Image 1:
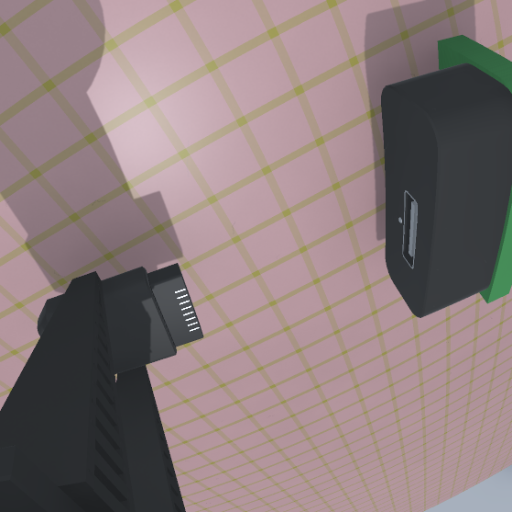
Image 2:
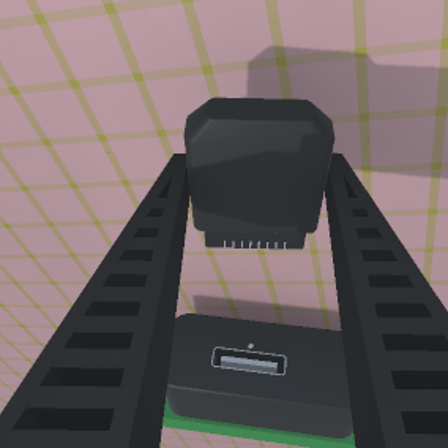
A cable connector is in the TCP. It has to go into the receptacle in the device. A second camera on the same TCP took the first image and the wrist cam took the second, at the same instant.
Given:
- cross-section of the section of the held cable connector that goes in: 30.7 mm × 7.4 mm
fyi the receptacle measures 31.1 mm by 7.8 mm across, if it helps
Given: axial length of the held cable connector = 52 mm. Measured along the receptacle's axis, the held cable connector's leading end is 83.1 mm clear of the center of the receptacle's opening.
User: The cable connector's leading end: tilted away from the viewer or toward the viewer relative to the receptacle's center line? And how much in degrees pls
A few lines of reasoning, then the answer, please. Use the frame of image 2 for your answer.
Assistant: Leading end at (254, 239)
50 mm back along its center line: (259, 116)
If it were straight, that would be at (255, 111)
The difference has a component of 5.1 px toward the viewer
At about 2.53 px/mm, that's 5.1 / 2.53 = 2.0 mm
Its rear end leans asin(2.0 / 50) = 2° that way, so its leading end points away from the viewer
=> Away, 2°
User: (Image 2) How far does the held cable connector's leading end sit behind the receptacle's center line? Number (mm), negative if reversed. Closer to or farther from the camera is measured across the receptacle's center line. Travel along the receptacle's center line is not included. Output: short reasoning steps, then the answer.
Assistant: Image 2: leading end at (254, 239), receptacle at (248, 360)
Image 1: leading end at (191, 301), receptacle at (409, 231)
Let g be the gap along the axis, d the offset away from image 2's camera, and s the offset to the right in image 2
s ≈ 2.0 mm
In image 2 it looks 35.5 mm out along the axis: 0.41 g + 0.91 d - 0.01 s = 35.5
In image 1 it looks 76.1 mm out along the axis: 0.92 g + 0.3 d - 0.26 s = 76.1
Solving: g = 82.7 mm, d = 1.8 mm
=> 1.8
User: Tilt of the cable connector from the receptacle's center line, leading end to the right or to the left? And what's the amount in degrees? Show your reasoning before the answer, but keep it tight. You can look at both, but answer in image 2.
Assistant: Leading end at (254, 239)
50 mm back along its center line: (259, 116)
If it were straight, that would be at (255, 111)
The difference has a component of 4.0 px to the right
At about 4.14 px/mm, that's 4.0 / 4.14 = 1.0 mm
Its rear end leans asin(1.0 / 50) = 1° that way, so its leading end points to the left
=> Left, 1°
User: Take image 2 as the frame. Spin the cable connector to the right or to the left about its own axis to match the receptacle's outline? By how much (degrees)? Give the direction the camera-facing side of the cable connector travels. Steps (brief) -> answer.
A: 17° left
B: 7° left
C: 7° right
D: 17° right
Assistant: Across its leading end, its midline runs from (205, 238) to (303, 240)
Matched to the receptacle, that would run from (206, 233) to (303, 244)
So it's rolled about 7° to the right
=> B
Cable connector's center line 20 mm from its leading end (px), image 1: (137, 320)
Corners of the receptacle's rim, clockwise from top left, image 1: (405, 190), (417, 203), (412, 268), (403, 255)
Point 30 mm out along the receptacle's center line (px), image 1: (337, 258)
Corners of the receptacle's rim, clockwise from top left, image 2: (215, 347), (285, 356), (284, 374), (212, 365)
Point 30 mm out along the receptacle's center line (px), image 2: (248, 326)
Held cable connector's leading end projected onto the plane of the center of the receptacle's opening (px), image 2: (253, 357)
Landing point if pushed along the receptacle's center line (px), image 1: (407, 224)
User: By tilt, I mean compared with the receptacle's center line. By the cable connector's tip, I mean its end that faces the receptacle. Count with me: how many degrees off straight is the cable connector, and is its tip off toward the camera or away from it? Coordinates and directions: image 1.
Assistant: 2 degrees, away from the camera.
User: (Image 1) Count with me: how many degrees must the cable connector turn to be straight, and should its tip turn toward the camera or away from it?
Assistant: 2 degrees, toward the camera.
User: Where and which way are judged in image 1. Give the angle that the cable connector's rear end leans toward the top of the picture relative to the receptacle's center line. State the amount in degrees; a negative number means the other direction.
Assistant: -1
